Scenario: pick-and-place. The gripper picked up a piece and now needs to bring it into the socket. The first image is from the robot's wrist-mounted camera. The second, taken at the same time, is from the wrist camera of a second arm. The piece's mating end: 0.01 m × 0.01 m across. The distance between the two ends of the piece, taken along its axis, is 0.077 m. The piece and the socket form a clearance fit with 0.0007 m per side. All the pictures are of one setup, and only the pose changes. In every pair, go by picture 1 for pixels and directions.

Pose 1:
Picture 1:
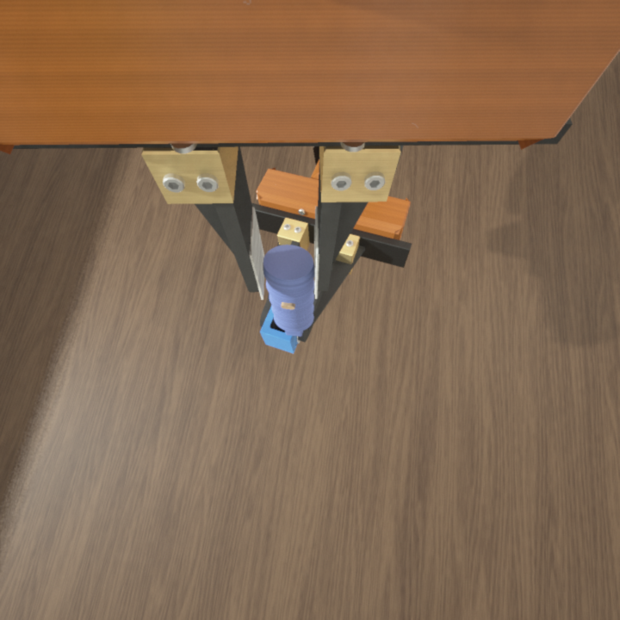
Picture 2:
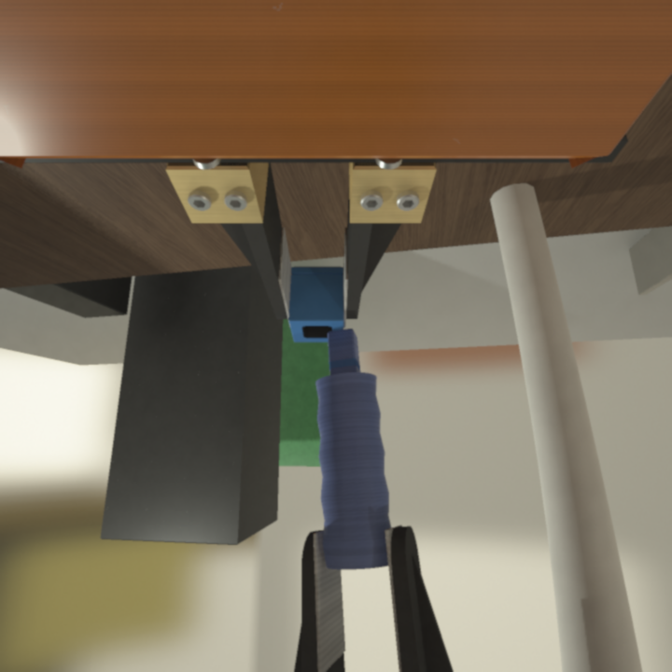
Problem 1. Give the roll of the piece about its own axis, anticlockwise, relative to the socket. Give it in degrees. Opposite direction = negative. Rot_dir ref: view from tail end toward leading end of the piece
13.5
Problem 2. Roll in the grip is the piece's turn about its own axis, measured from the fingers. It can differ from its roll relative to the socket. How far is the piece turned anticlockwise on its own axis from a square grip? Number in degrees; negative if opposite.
-7.2
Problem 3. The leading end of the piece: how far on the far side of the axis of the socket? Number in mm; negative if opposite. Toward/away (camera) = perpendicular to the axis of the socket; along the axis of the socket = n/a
-7
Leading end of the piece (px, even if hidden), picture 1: (294, 328)

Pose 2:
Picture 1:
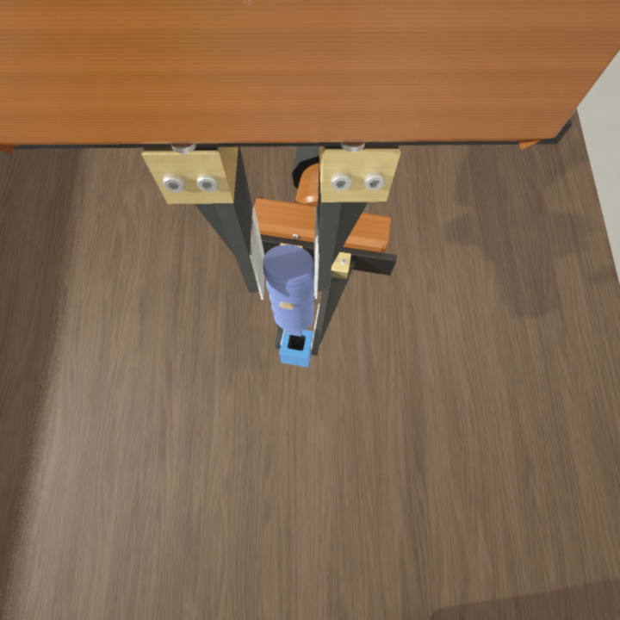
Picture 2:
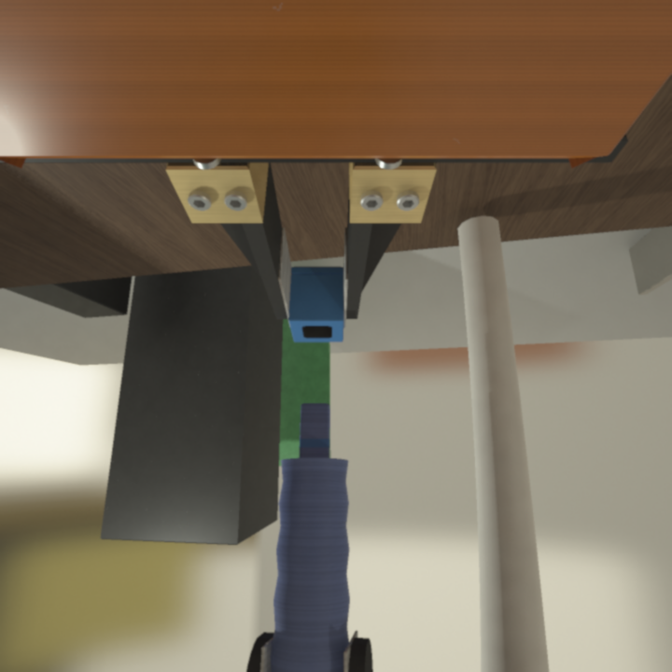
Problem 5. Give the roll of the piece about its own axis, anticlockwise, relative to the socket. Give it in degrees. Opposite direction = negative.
0.0
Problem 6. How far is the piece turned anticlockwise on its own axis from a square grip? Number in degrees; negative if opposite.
-11.0
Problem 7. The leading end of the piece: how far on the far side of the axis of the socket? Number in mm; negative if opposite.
0
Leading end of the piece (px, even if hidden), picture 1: (295, 327)
